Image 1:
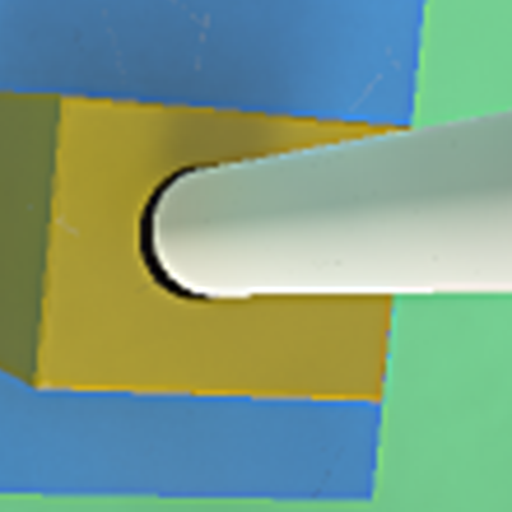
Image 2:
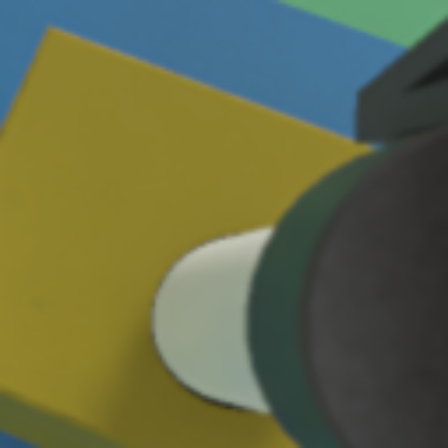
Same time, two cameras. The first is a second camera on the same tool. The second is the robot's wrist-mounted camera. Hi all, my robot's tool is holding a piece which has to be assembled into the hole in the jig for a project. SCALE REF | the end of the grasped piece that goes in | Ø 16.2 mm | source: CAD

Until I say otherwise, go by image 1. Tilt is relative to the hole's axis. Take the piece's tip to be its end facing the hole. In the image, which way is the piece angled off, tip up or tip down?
Tip down
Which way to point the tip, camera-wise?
Toward the camera.
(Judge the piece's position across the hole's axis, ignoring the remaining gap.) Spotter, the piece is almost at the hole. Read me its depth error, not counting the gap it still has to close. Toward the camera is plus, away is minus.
-0.6 mm
